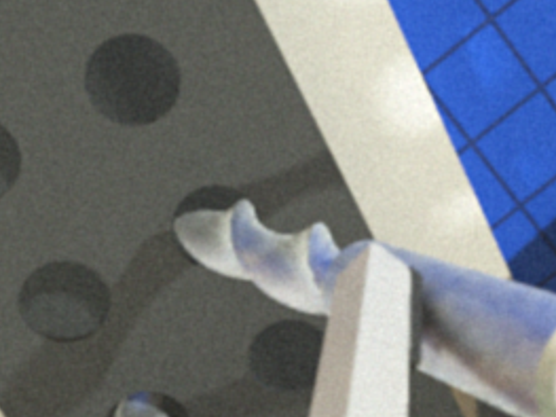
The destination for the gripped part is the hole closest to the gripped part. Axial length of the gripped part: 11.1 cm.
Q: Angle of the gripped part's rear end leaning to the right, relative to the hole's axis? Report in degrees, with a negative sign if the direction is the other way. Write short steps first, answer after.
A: Leading end at (209, 227)
50 mm back along its center line: (328, 273)
If it were straight, that would be at (233, 364)
The difference has a component of 109.5 px to the right
At about 7.86 px/mm, that's 109.5 / 7.86 = 13.9 mm
Its rear end leans asin(13.9 / 50) = 16° that way, so its leading end points to the left
=> 16
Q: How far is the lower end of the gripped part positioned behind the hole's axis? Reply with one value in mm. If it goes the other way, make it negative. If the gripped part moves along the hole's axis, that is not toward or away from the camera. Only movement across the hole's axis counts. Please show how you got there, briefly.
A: Leading end at (209, 227), hole at (216, 227)
Gap along the axis ≈ 4.1 mm
Pushed straight in, it lands at (207, 218)
Its miss has a component of 9.8 px toward the viewer
Scale that way ≈ 5.65 px/mm
Offset = 9.8 / 5.65 = 1.7 mm
=> -1.7
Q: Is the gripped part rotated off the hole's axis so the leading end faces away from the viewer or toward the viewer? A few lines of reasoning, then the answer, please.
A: Leading end at (209, 227)
50 mm back along its center line: (328, 273)
If it were straight, that would be at (233, 364)
The difference has a component of 61.9 px toward the viewer
At about 7.04 px/mm, that's 61.9 / 7.04 = 8.8 mm
Its rear end leans asin(8.8 / 50) = 10° that way, so its leading end points away from the viewer
=> away
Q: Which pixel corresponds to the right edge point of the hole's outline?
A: (260, 219)
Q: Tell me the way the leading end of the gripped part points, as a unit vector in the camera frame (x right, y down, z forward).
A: [-0.48, -0.16, 0.86]
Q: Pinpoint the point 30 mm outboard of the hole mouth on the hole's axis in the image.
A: (230, 299)
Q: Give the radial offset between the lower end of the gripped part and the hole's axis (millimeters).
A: 2.1
